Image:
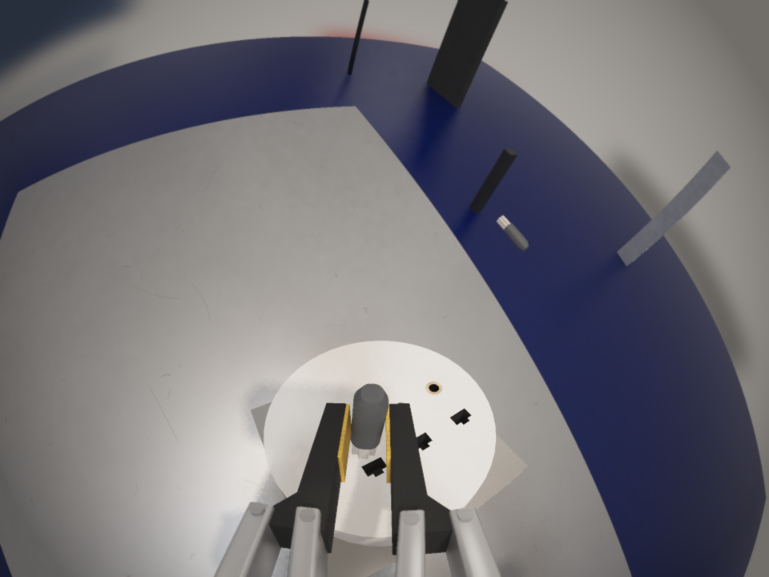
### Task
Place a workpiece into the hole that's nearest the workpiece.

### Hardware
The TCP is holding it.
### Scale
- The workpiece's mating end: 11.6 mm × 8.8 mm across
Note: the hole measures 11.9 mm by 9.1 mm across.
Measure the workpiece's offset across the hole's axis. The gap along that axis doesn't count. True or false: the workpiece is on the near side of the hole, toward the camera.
False
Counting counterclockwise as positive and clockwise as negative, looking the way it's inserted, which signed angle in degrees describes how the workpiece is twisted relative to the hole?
-31°
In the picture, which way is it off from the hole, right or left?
left
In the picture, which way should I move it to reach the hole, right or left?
right
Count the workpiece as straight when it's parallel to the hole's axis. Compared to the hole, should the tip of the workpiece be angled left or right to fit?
Right.
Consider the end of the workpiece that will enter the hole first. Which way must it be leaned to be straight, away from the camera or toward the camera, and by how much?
Toward the camera, 2°
